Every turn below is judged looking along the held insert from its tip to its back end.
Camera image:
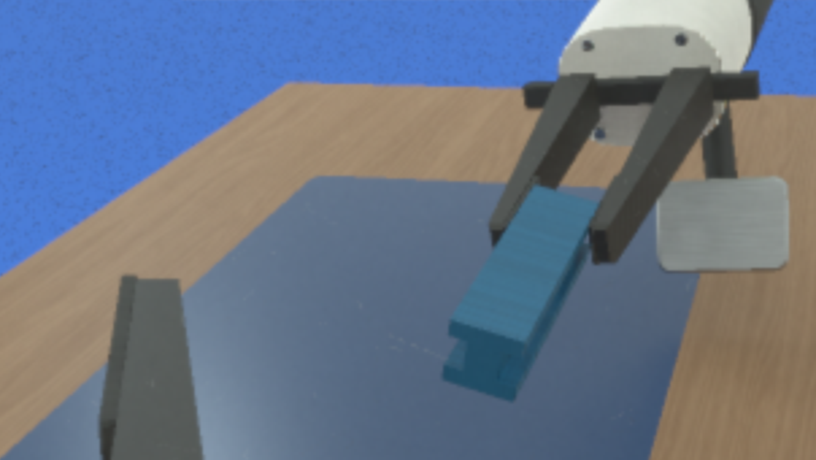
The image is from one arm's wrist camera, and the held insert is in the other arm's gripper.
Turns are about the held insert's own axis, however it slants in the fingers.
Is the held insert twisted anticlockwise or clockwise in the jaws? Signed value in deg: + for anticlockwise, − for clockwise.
-18
